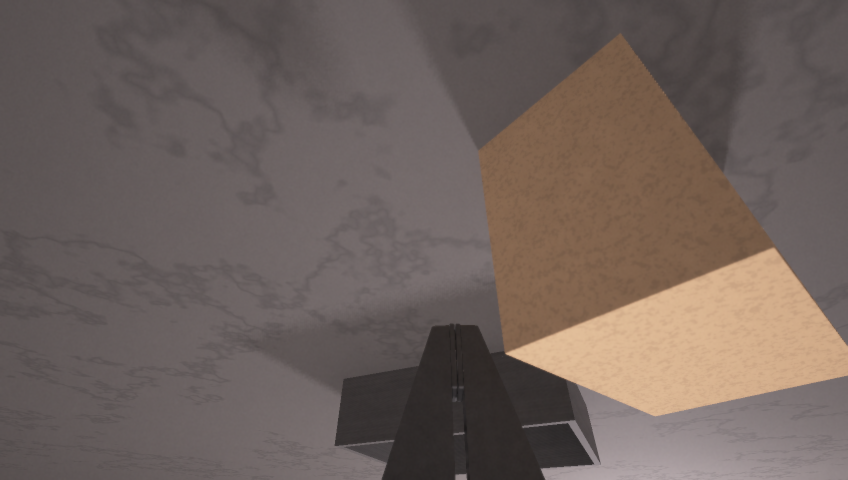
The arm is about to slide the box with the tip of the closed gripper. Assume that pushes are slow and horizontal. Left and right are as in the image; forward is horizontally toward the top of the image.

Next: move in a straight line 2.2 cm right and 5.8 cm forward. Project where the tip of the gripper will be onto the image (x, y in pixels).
(573, 209)

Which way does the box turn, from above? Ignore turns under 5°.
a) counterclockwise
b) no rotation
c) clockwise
c
